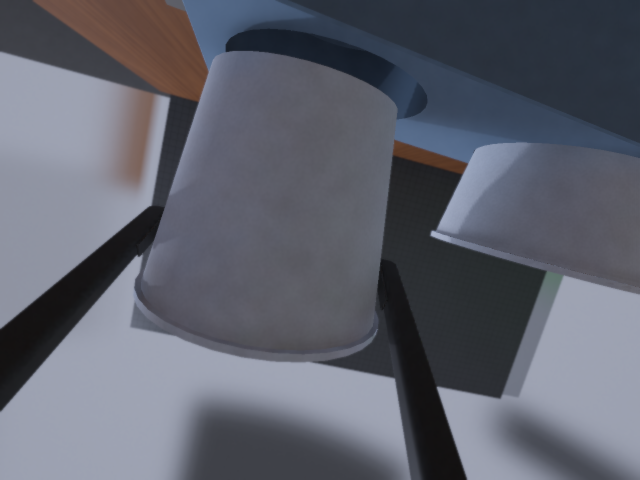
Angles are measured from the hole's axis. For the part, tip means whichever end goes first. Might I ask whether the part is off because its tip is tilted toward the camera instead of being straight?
Yes

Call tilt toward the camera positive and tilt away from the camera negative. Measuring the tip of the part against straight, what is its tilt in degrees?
+2°

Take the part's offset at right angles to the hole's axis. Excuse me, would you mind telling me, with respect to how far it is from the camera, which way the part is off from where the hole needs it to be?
Too near the camera

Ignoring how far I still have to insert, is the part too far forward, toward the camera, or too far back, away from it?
It's too far forward.

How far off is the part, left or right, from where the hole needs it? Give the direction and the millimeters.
5.0 mm left

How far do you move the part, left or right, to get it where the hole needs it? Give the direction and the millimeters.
5.0 mm right
